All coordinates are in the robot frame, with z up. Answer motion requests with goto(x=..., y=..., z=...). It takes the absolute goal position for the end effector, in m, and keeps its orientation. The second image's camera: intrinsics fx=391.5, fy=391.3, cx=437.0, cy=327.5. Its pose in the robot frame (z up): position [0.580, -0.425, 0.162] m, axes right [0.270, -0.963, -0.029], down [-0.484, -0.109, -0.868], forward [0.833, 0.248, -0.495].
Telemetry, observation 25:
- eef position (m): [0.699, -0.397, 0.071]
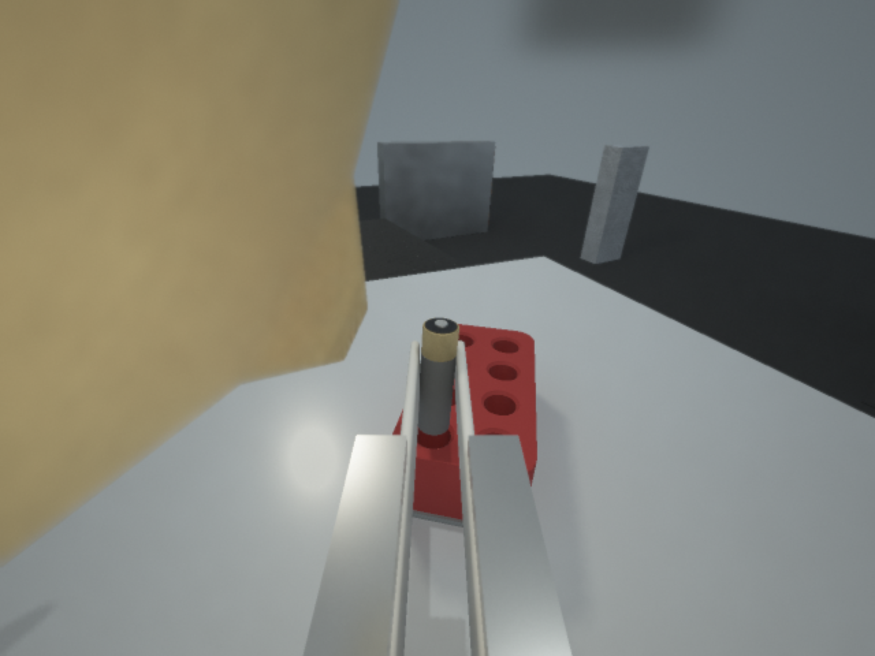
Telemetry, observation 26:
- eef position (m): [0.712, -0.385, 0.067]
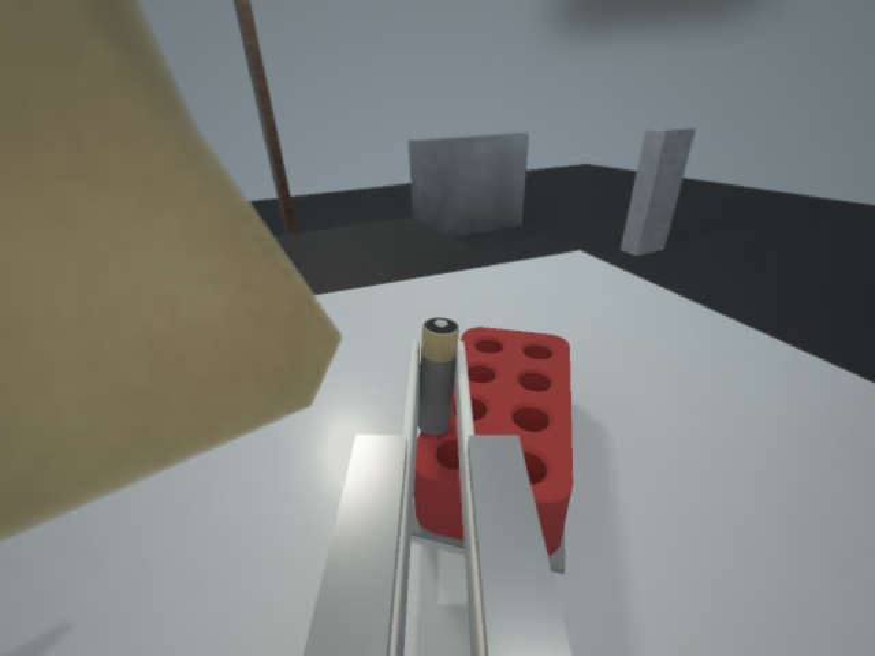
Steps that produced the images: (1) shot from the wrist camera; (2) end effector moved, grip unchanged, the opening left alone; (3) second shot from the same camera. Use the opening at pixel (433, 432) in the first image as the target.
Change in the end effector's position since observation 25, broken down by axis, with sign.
[0.013, 0.012, -0.004]
